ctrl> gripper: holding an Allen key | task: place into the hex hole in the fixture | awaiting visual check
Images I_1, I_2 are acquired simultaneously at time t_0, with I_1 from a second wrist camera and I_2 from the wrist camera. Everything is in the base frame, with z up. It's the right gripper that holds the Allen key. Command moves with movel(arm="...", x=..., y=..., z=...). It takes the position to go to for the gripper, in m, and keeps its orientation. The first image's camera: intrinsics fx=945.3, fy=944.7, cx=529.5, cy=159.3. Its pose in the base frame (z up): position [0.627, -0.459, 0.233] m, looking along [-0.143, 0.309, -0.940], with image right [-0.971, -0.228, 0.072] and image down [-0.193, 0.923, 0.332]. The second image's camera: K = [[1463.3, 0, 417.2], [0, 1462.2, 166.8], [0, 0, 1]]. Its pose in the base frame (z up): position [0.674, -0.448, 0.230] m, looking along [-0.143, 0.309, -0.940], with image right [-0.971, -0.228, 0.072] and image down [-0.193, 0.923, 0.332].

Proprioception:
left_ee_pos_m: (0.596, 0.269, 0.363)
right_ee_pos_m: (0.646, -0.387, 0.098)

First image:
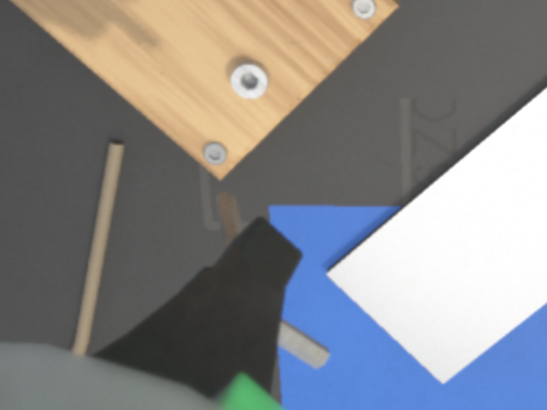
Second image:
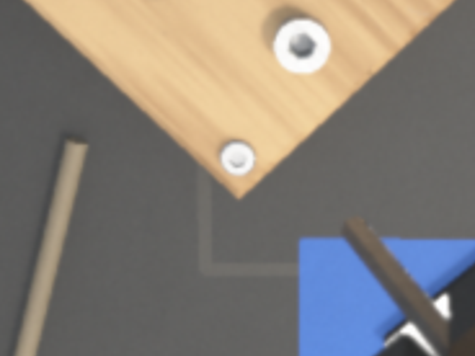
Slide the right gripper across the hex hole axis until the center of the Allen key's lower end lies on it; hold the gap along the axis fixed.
movel(arm="right", x=0.654, y=-0.393, z=0.098)
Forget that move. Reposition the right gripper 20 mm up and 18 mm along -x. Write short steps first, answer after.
Now at (0.646, -0.387, 0.098)
Move by (-0.018, 0.000, 0.020)
x: 0.646 - 0.018 = 0.628
y: -0.387 + 0.000 = -0.387
z: 0.098 + 0.020 = 0.118
Answer: movel(arm="right", x=0.628, y=-0.387, z=0.118)
